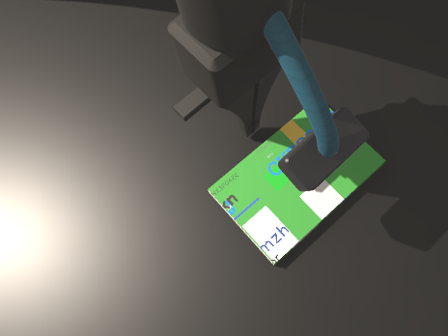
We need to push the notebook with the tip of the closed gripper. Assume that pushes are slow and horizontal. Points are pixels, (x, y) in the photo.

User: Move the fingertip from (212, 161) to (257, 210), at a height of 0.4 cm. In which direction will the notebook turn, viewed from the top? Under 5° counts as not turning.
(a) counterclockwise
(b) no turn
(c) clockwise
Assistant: a
